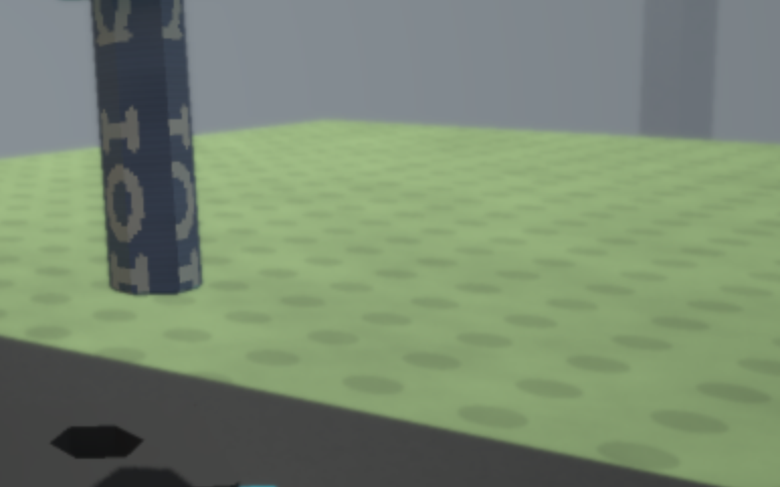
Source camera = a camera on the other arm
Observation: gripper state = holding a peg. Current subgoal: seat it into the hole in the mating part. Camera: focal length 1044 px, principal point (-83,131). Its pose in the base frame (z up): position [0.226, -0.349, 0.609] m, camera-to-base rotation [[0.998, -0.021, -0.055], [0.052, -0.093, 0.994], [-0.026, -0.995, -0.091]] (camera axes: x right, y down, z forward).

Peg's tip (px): (155,290)
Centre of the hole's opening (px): (96,441)
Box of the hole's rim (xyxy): [51, 425, 142, 458]
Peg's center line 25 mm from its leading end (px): (137,14)
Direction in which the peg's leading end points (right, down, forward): [0.06, 1.00, -0.02]
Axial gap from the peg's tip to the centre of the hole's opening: 13.9 mm
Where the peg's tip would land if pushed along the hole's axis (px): (161,439)
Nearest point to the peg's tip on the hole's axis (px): (89,292)

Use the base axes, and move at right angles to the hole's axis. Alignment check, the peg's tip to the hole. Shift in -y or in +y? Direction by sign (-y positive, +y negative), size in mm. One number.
-0.1

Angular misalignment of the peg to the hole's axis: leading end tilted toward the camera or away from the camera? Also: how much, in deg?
Toward, 6°

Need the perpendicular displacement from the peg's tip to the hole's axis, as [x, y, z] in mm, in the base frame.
[-5.9, 0.1, -0.2]

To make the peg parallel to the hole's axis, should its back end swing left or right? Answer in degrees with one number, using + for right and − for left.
1

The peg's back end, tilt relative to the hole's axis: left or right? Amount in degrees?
Left, 1°

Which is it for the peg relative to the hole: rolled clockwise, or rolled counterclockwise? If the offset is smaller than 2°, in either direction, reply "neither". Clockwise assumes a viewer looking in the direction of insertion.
Clockwise

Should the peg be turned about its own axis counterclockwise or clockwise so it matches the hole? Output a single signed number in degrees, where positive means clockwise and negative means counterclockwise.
-9

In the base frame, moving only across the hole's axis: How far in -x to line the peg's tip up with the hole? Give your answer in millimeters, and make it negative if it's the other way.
5.9

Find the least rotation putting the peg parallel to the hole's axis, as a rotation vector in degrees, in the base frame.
[7, 1, 0]
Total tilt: 7°
